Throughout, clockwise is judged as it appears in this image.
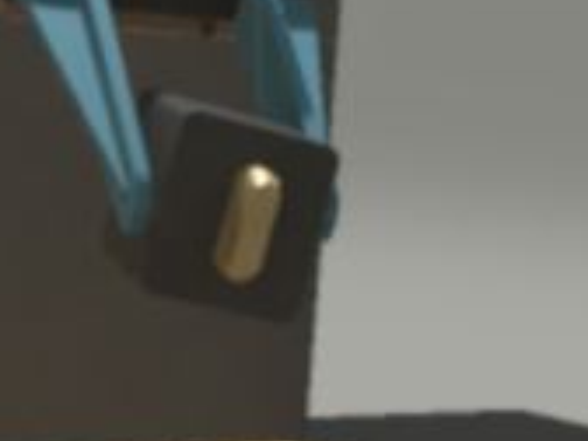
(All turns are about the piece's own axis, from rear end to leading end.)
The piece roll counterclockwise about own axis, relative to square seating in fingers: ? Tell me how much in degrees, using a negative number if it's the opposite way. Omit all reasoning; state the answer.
-10

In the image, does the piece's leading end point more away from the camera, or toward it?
Toward
